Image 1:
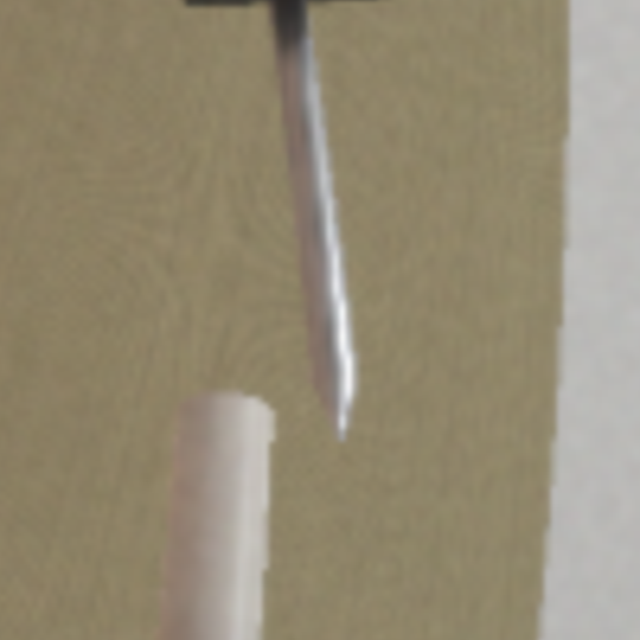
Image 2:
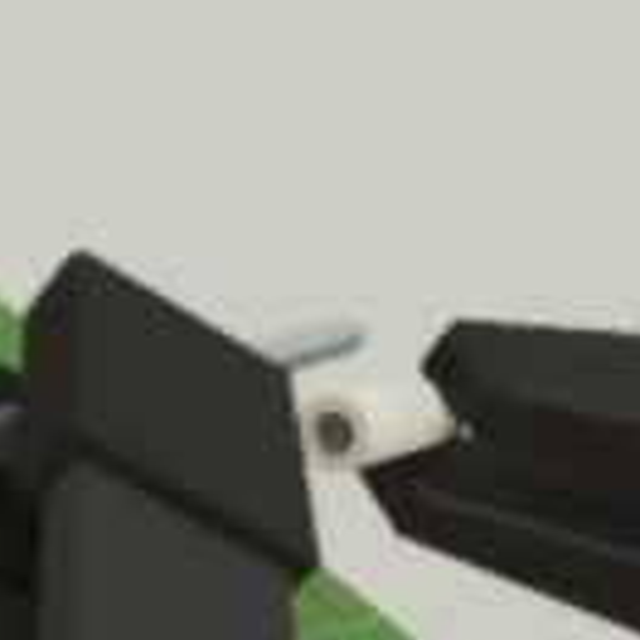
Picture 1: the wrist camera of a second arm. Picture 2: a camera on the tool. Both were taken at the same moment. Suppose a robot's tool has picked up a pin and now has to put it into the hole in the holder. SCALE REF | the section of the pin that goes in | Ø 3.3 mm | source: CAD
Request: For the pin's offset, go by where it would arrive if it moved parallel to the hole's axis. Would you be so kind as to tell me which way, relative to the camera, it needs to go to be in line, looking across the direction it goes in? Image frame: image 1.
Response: Toward the camera

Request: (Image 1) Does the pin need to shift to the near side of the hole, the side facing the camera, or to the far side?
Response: near

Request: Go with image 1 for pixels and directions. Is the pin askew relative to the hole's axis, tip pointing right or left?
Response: Right

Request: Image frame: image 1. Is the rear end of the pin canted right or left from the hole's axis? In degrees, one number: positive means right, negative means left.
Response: -6
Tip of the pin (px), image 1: (340, 440)
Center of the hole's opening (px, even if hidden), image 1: (223, 413)
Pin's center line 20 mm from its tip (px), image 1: (313, 203)
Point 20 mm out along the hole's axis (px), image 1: (236, 171)
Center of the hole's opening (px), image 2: (332, 434)
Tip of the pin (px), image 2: (366, 329)
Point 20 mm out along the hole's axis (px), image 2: (241, 458)
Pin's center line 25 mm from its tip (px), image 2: (229, 370)
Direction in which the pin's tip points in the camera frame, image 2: [0.50, -0.07, 0.87]
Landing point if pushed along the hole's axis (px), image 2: (367, 329)
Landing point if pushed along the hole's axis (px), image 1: (340, 443)
